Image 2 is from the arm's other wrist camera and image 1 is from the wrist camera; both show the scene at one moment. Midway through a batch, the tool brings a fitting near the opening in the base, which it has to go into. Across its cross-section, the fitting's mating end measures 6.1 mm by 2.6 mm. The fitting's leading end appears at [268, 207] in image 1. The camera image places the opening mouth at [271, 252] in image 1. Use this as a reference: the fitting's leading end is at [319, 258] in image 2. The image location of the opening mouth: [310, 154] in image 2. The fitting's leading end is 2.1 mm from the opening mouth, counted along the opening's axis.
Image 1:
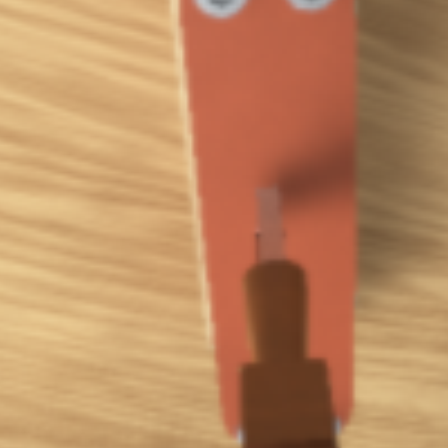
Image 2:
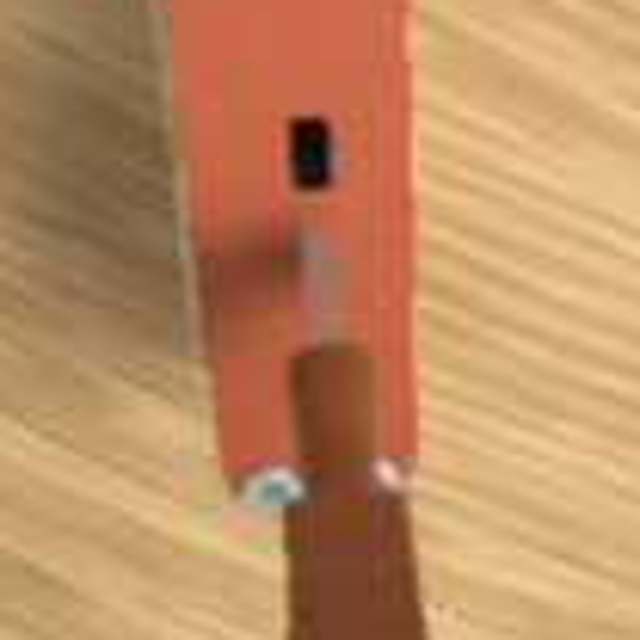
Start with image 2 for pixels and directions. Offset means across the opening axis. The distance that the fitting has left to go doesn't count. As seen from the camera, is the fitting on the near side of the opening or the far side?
far
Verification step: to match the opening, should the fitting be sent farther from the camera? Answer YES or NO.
NO
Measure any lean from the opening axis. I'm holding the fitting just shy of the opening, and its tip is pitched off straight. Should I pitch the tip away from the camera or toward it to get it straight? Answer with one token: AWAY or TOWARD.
AWAY
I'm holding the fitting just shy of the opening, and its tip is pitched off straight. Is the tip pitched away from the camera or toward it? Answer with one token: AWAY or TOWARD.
TOWARD
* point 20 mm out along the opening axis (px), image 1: [282, 371]
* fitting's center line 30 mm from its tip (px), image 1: [283, 395]
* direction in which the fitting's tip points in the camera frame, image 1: [0.00, -0.39, 0.92]
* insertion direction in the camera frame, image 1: [-0.01, -0.43, 0.90]
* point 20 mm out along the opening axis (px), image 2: [324, 309]
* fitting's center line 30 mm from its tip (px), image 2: [345, 536]
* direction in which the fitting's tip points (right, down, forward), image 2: [-0.02, -0.46, 0.89]
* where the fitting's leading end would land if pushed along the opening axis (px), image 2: [318, 243]
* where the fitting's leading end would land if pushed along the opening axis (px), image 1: [267, 196]
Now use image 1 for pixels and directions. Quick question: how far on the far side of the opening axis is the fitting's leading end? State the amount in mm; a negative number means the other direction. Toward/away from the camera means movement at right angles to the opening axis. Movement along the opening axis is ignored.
-9
